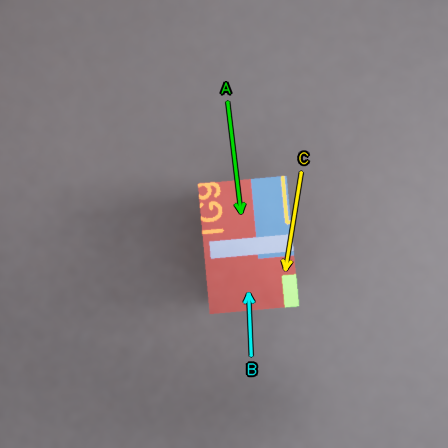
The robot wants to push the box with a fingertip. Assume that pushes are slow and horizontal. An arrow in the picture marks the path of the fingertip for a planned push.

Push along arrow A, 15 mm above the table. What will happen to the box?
It slides along with almost no turn.
